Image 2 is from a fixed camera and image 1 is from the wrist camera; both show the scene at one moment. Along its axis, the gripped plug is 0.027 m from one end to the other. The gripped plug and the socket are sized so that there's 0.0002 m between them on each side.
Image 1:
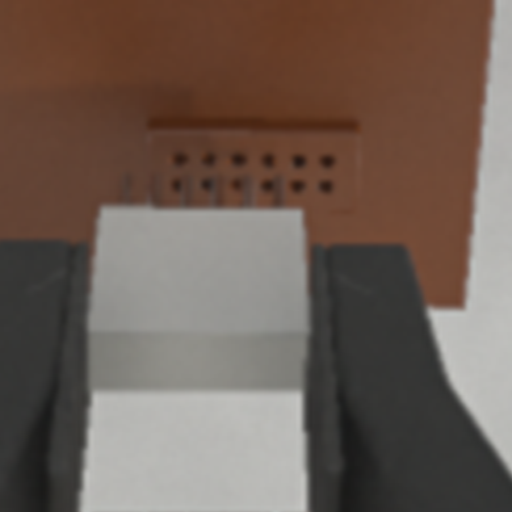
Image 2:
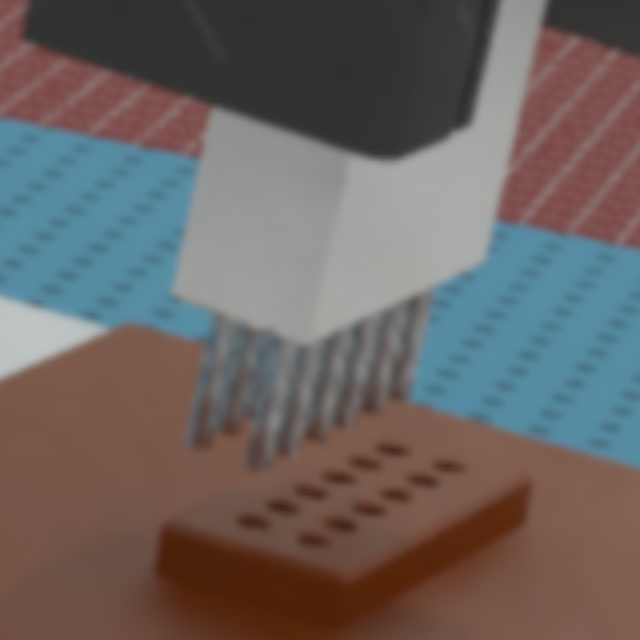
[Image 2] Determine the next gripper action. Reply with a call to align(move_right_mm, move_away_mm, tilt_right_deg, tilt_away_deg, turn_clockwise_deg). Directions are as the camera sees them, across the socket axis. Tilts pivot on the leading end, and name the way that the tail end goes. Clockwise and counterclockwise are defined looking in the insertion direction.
align(3.5, 5.0, -3, 1, 0)
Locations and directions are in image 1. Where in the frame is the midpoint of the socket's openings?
[253, 173]
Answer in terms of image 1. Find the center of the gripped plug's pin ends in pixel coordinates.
[202, 190]
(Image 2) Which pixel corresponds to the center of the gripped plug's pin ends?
[299, 420]
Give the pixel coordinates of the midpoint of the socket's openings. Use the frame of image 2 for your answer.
[353, 493]
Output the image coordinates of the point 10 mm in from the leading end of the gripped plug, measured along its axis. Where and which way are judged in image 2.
[339, 244]
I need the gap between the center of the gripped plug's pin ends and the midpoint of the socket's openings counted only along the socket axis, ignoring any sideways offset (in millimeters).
5.2
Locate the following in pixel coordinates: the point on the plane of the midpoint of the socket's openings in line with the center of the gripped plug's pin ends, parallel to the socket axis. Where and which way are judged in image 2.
[285, 512]
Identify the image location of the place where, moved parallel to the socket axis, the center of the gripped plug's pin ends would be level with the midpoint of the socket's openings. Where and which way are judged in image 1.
[203, 164]
